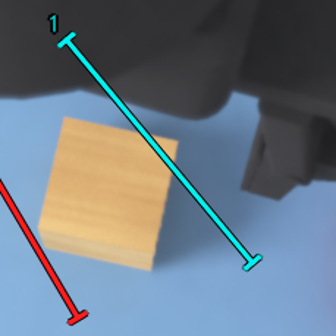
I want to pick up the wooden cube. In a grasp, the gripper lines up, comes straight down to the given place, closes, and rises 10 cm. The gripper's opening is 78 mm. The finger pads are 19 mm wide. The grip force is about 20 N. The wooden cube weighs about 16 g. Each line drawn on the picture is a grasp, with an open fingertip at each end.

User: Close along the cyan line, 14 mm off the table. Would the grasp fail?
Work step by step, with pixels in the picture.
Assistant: Open fingertips: (66, 39) and (252, 262)
Way in: clear.
The fingers overlap it by 16 mm from their tips.
They meet a corner or a slope.
That's too steep for friction to hold.
Answer: Yes
